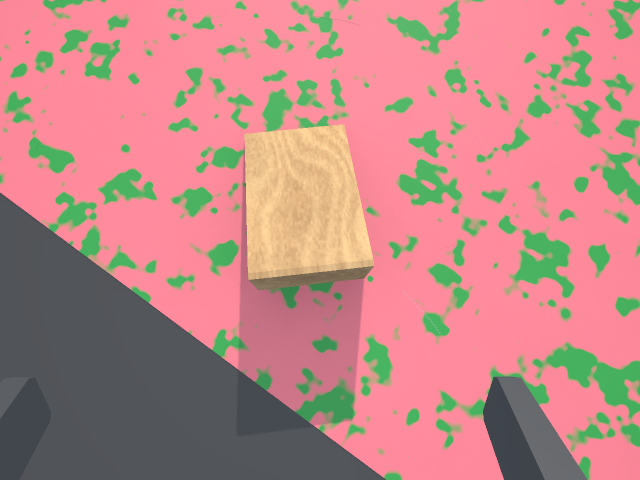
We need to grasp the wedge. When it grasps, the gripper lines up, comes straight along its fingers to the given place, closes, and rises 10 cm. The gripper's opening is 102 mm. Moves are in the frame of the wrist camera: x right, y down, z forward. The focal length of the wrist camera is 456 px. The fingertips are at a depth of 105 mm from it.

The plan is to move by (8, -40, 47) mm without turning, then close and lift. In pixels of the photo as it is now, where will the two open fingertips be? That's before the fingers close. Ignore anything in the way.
(154, 224) and (460, 226)

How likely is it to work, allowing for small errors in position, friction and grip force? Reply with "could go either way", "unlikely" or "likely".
likely
